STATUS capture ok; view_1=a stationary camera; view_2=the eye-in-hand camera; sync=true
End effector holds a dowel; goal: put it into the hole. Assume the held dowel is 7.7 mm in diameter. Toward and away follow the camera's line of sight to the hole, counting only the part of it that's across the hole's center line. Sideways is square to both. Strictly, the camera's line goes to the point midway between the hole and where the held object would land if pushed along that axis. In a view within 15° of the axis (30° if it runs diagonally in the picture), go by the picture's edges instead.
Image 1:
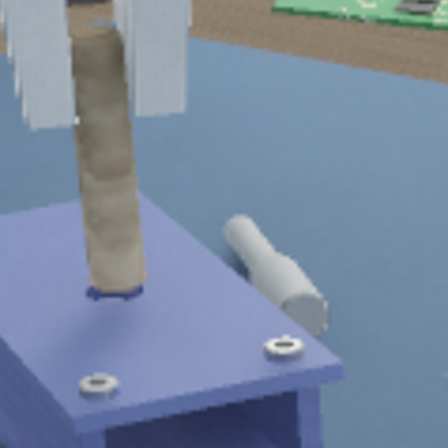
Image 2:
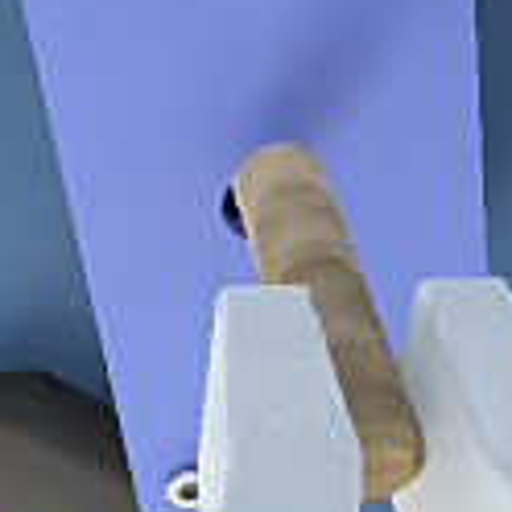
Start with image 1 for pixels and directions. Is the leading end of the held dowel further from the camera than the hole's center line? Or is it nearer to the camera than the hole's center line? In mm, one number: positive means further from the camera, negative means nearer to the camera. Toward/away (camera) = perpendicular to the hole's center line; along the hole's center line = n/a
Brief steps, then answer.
Image 1: leading end at x=118, y=287, hole at x=114, y=291
Image 2: leading end at x=275, y=172, hole at x=266, y=203
Let g be the gap along the axis, d the offset away from image 1's camera, and s the offset to the right in image 1
s ≈ 0.6 mm
In image 1 it looks 0.5 mm out along the axis: 0.93 g + 0.37 d = 0.5
In image 2 it looks -2.3 mm out along the axis: 0.6 g + 0.72 d - 0.34 s = -2.3
Solving: g = 2.5 mm, d = -5.0 mm
Answer: -5.0
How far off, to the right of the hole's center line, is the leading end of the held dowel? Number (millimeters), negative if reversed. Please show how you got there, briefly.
Leading end at x=118, y=287, hole at x=114, y=291
Gap along the axis ≈ 2.5 mm
Pushed straight in, it lands at x=120, y=304
Its miss has a component of 4.6 px to the right
Scale that way ≈ 7.37 px/mm
Offset = 4.6 / 7.37 = 0.6 mm
Answer: 0.6
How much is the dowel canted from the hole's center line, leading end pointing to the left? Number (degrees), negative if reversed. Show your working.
Leading end at x=118, y=287
30 mm back along its center line: x=97, y=76
If it were straight, that would be at x=99, y=78
The difference has a component of 2.4 px to the left
At about 7.6 px/mm, that's 2.4 / 7.6 = 0.3 mm
Its back end leans asin(0.3 / 30) = 1° that way, so its leading end points to the right
Answer: -1
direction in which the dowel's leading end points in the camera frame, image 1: [0.14, 0.95, 0.26]
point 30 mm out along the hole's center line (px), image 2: x=339, y=428
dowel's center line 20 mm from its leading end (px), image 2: x=325, y=321
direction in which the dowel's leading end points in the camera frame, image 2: [-0.03, -0.67, 0.74]
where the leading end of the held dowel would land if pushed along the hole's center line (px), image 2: x=270, y=156
